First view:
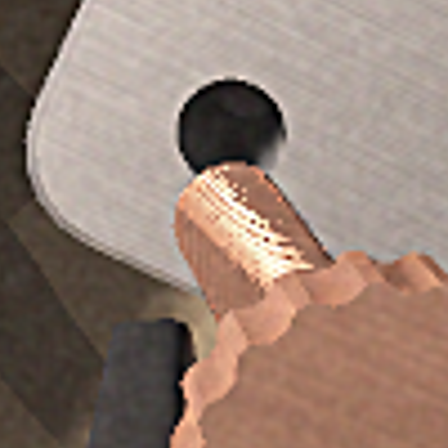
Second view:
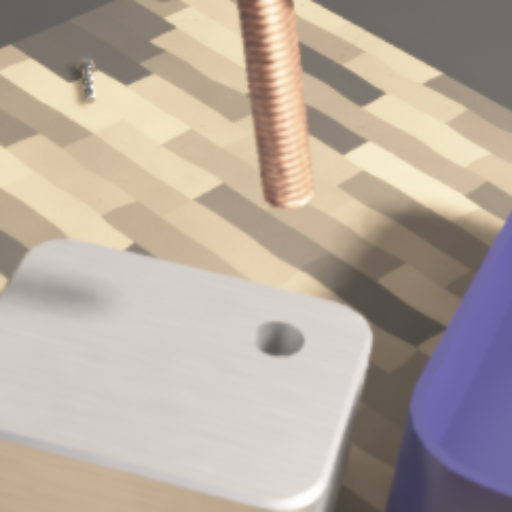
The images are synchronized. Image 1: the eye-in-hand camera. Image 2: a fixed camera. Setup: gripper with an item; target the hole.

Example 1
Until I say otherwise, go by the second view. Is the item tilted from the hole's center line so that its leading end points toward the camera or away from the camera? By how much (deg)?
Away, 3 degrees
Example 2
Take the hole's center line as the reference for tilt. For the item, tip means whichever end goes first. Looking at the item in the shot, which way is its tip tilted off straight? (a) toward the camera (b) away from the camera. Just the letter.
b
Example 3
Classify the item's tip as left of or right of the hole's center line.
Left
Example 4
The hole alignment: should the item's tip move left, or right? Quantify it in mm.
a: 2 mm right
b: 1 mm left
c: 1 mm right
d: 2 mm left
a
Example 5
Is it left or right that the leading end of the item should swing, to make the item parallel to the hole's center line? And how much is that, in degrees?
Left, 12 degrees
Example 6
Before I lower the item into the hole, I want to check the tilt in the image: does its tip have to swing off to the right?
No
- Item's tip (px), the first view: [230, 219]
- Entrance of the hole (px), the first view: [231, 133]
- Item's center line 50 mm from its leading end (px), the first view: [356, 424]
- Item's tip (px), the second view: [288, 194]
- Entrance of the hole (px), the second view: [278, 339]
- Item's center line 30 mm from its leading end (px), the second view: [272, 58]
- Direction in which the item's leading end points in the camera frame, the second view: [0.13, 0.67, 0.74]
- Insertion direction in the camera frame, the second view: [-0.08, 0.69, 0.72]
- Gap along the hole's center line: 38 mm
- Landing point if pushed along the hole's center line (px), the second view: [268, 340]
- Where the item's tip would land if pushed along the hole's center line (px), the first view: [251, 129]
